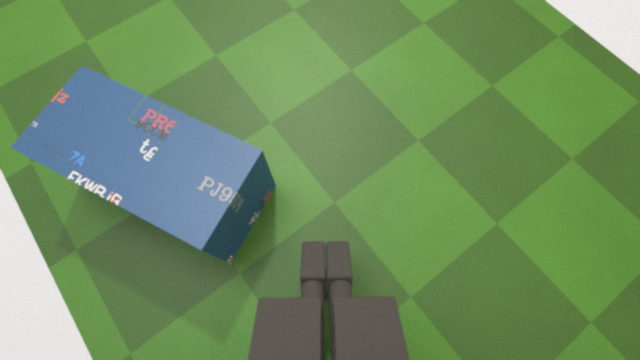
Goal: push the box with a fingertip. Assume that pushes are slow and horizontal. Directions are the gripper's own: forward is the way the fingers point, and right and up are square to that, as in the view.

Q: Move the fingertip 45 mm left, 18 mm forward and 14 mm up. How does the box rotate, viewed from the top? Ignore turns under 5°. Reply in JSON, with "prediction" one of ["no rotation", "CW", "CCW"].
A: {"prediction": "no rotation"}

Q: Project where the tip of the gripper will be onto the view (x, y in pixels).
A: (202, 190)

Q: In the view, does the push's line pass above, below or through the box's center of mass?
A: Through it
